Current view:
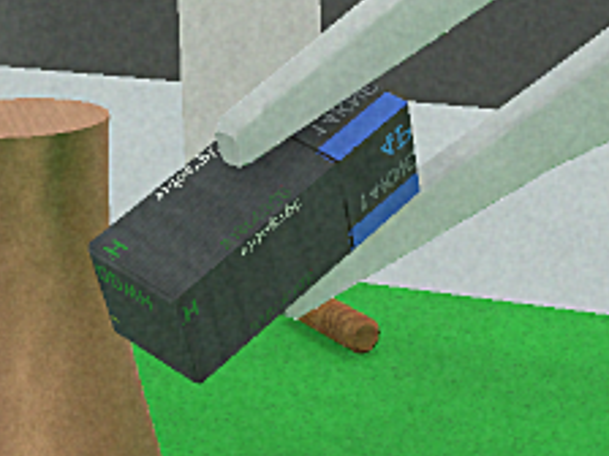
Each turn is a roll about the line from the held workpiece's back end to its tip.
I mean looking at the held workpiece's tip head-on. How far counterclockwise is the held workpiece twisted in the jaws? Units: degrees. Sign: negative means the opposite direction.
-13
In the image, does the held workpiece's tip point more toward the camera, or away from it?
toward
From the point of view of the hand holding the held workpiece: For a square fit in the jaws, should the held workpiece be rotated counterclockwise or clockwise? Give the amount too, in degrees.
13° clockwise
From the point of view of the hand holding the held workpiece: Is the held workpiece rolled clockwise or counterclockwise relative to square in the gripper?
counterclockwise
